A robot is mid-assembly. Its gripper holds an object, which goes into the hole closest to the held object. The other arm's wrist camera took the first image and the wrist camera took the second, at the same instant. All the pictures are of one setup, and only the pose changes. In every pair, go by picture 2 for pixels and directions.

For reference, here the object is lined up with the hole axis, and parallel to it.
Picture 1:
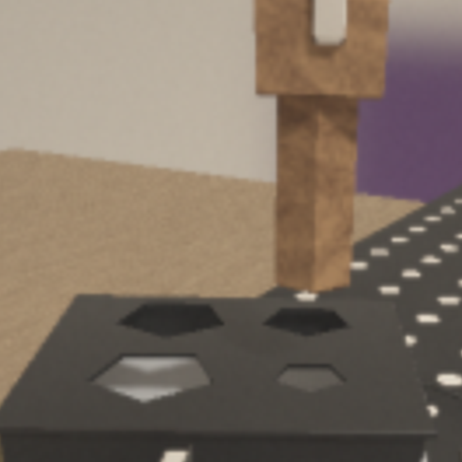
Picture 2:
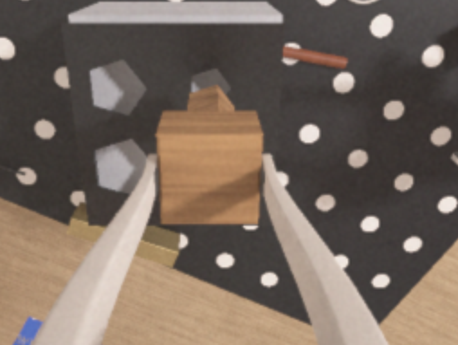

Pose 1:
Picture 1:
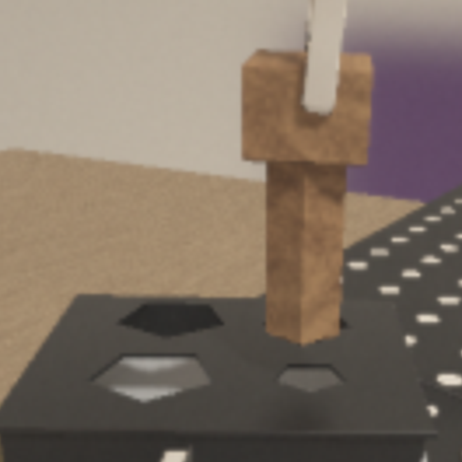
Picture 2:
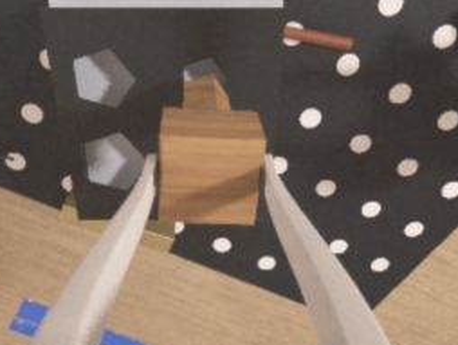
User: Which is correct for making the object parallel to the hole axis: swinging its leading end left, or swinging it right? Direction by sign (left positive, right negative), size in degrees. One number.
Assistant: -2.2
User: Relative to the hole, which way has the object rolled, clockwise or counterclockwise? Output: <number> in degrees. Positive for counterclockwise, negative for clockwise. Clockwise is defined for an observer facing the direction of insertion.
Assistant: -3.9
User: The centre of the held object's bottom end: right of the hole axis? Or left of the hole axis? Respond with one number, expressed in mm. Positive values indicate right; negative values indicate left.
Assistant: +0.3
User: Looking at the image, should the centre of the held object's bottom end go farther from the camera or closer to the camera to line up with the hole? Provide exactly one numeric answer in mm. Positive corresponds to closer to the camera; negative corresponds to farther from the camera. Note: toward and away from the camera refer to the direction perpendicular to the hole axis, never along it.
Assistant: +2.7
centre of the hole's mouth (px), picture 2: x=203, y=80
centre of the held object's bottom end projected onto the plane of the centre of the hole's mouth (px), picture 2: x=203, y=84
